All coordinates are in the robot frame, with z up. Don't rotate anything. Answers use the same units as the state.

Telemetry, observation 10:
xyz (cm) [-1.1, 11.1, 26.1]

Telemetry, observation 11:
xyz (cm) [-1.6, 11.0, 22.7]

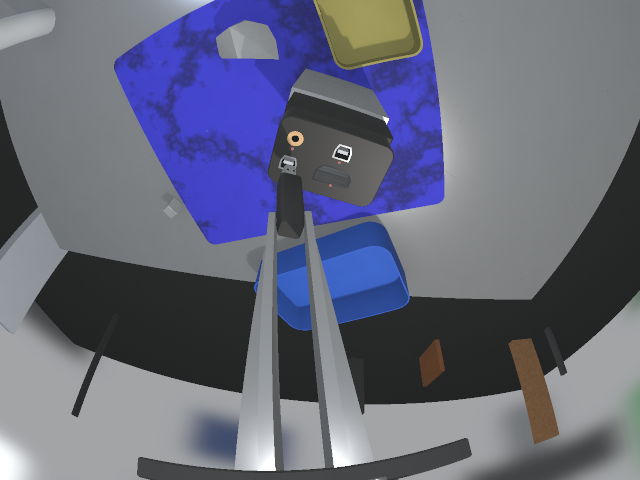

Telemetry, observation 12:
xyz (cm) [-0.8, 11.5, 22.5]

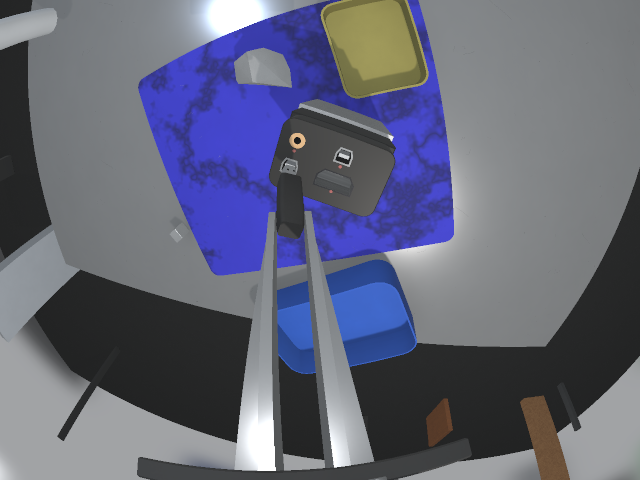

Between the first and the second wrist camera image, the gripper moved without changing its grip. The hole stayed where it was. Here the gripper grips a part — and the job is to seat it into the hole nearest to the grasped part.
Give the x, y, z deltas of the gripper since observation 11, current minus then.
[0.8, 0.5, -0.2]
